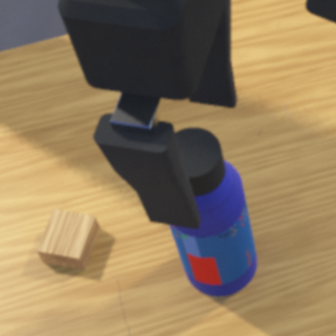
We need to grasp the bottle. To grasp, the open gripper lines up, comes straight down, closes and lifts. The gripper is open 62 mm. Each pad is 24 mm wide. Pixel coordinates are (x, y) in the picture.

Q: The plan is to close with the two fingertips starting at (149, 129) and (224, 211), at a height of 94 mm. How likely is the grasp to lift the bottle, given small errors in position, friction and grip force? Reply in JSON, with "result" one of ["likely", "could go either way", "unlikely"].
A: {"result": "likely"}
